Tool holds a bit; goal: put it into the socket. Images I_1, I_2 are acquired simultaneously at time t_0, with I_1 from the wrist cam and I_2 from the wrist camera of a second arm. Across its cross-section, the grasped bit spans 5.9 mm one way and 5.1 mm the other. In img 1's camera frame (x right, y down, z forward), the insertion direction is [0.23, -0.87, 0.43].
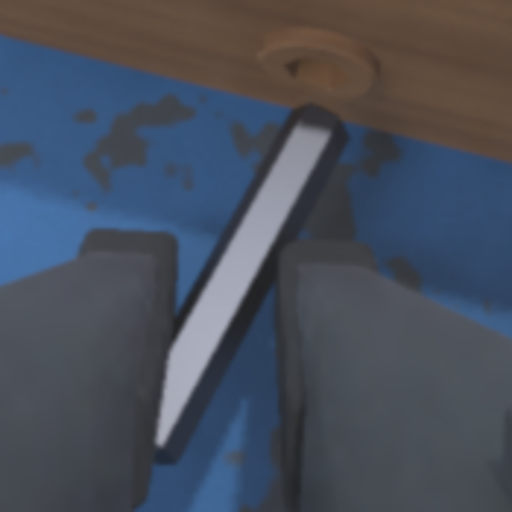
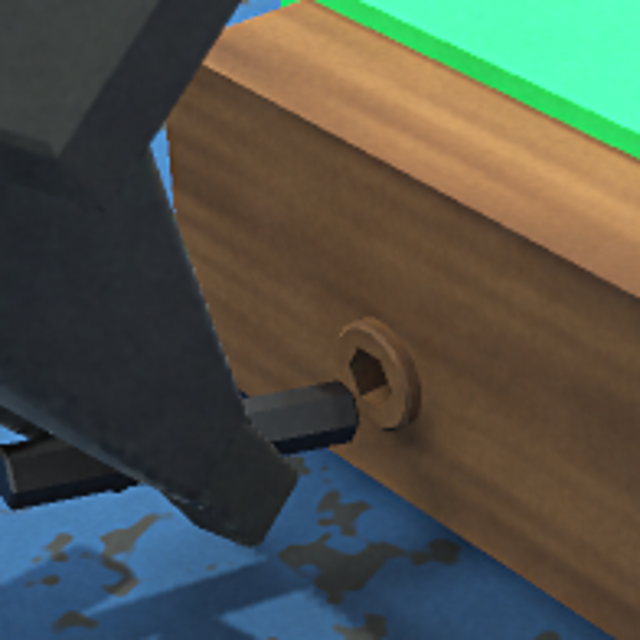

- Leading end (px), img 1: (322, 120)
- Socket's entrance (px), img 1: (316, 73)
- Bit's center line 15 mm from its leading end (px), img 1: (247, 257)
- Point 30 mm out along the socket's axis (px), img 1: (244, 401)
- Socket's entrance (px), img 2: (370, 378)
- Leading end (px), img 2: (348, 410)
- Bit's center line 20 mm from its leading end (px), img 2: (146, 450)
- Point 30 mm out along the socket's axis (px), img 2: (106, 503)
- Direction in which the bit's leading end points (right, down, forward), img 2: [0.89, -0.19, 0.41]
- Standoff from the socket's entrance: 3.9 mm
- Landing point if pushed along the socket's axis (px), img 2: (380, 395)
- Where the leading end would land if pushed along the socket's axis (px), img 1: (330, 82)

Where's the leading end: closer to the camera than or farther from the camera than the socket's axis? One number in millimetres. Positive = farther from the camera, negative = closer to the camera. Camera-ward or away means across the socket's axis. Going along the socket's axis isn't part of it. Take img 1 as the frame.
+1.3

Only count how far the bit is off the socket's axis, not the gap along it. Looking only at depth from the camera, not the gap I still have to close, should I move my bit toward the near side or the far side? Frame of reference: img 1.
Toward the near side.

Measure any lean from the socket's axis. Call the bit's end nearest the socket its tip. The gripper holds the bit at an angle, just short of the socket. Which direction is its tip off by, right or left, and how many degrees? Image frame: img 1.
Right, 15 degrees

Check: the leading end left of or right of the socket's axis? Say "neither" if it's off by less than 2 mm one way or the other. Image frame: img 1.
neither

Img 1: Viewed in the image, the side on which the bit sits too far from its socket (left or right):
Right

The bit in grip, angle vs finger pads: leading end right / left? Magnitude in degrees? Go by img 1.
25° right

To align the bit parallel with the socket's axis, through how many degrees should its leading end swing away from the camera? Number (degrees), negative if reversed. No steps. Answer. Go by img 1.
-6

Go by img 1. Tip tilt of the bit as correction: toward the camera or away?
As correction, the tip should be tilted 6° toward the camera.

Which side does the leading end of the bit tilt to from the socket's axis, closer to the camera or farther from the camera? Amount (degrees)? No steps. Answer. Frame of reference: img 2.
8° closer

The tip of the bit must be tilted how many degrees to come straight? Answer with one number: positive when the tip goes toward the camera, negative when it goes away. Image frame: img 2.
-8°
